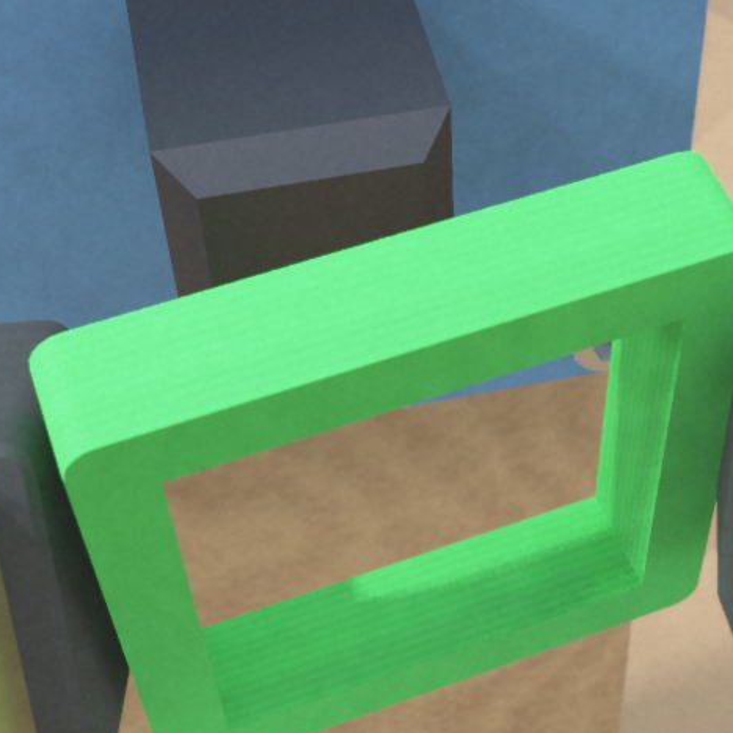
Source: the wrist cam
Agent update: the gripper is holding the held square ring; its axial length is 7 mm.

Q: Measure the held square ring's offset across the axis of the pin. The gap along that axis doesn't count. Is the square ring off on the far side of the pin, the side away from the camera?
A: Yes
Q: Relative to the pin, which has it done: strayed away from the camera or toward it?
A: away
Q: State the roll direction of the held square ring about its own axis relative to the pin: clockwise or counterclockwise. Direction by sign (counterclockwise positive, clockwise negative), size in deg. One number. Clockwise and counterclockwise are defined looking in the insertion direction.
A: 1
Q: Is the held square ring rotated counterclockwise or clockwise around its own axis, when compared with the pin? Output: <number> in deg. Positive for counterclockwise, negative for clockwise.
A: 1
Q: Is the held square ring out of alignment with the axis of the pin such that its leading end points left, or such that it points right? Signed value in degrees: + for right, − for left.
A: -8
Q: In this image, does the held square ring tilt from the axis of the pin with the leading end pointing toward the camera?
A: yes
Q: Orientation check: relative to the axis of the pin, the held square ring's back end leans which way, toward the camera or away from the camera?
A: away
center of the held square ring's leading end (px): (393, 441)
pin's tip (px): (319, 263)
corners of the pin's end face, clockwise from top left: (196, 198), (423, 162), (429, 320), (224, 356)
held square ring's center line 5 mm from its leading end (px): (423, 510)
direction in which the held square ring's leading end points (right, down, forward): [-0.36, -0.75, 0.56]
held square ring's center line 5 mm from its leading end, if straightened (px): (410, 509)
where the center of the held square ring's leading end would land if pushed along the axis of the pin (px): (369, 352)
